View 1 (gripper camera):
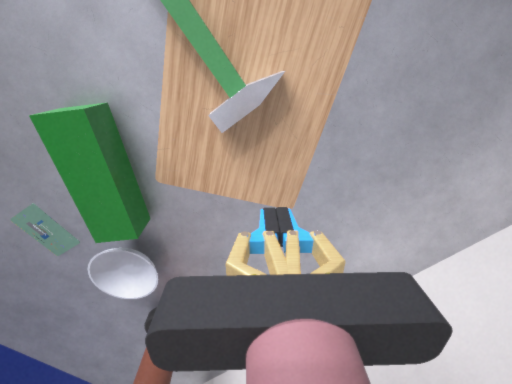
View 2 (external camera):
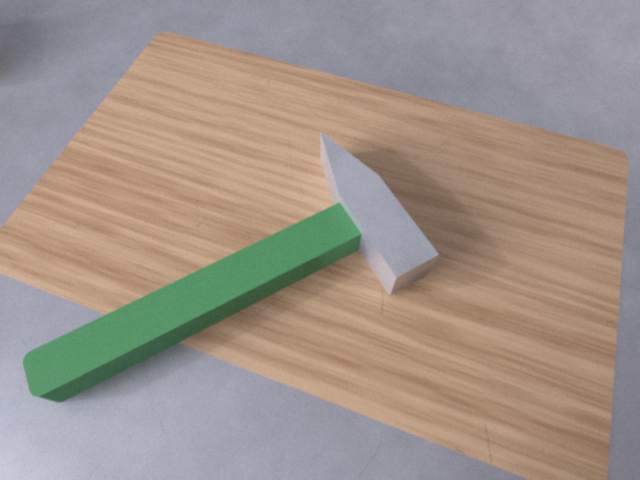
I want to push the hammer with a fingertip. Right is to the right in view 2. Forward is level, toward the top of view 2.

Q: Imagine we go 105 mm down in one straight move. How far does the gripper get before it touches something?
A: All the way
